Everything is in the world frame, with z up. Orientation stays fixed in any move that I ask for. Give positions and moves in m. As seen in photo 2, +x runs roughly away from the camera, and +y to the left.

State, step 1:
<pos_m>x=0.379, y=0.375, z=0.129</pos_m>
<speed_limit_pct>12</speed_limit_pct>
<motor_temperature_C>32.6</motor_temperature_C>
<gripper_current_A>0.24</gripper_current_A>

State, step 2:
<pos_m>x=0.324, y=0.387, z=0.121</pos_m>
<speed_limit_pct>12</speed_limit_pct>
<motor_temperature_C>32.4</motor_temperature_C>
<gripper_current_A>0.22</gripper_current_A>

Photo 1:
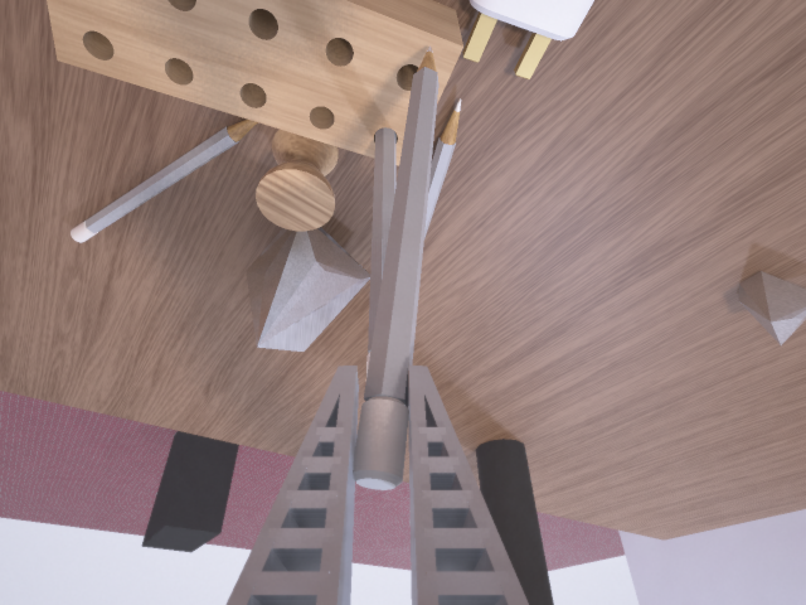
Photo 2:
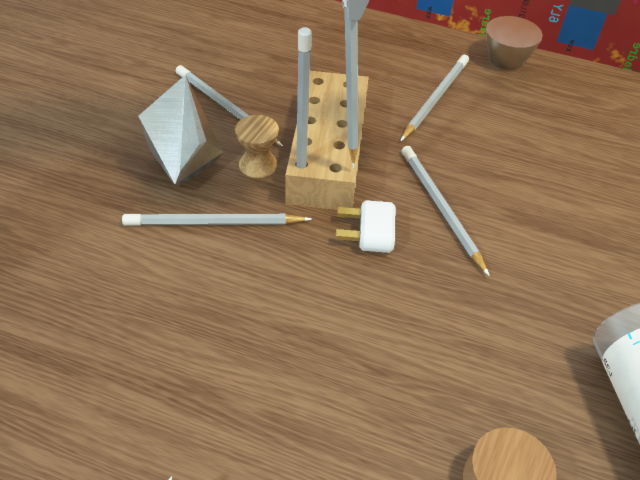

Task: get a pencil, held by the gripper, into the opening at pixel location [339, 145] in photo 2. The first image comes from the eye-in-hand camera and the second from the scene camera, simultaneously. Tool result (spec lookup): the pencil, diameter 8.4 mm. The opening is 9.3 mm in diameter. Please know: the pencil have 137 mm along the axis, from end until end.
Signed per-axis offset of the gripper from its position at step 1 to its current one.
x=-0.055, y=0.012, z=-0.008
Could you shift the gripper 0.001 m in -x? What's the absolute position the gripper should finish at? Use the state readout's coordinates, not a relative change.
x=0.323, y=0.387, z=0.121
